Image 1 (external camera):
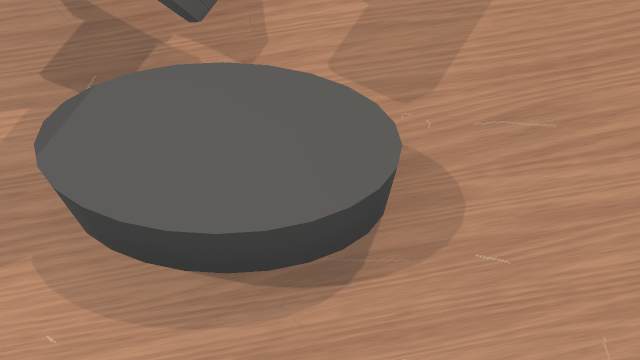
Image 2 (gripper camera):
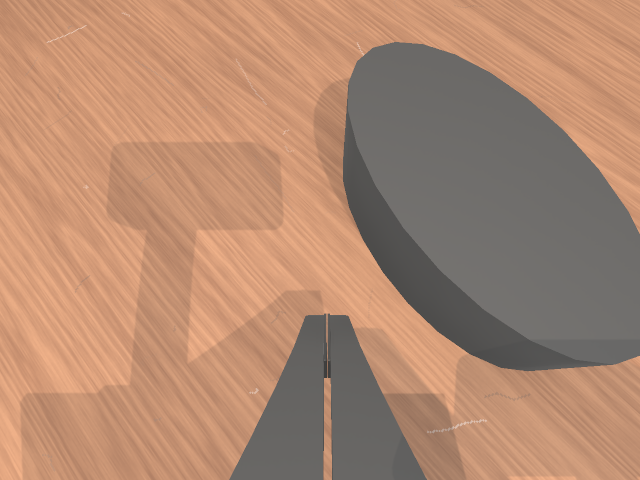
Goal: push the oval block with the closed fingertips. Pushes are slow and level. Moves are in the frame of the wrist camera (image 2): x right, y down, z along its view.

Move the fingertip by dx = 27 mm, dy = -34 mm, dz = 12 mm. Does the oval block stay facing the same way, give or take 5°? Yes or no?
No

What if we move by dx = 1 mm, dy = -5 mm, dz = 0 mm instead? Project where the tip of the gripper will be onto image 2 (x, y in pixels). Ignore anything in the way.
(332, 304)

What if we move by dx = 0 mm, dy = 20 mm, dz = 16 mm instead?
(326, 375)

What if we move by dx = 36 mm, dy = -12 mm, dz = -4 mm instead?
(464, 281)

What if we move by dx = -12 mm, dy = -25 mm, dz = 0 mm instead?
(284, 231)

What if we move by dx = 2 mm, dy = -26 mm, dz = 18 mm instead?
(333, 228)
